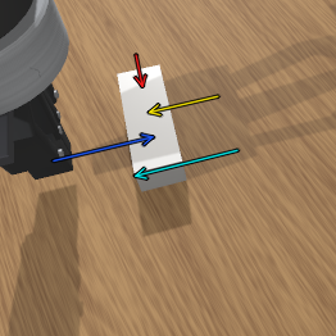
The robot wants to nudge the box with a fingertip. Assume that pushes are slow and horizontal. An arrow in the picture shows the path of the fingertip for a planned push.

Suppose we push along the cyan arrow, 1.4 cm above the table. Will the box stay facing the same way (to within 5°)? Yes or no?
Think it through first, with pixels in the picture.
The push goes from (237, 150) to (135, 175).
In the picture, it goes mostly left.
The center of mass is at (150, 125).
The push's line passes below the center of mass.
Pushing left, below the center of mass, turns it clockwise.
Answer: No
